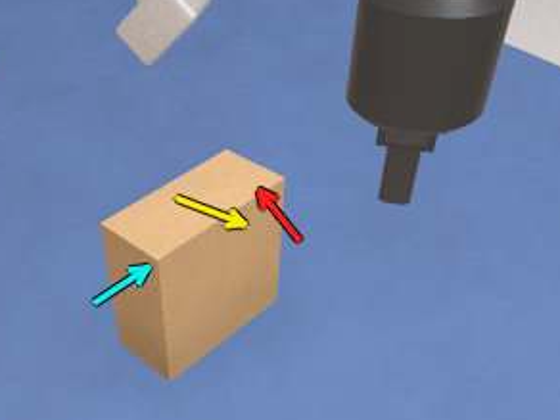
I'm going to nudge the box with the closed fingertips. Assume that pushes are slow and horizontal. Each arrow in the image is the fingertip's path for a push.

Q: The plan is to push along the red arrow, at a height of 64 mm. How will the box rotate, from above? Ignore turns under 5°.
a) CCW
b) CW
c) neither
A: a
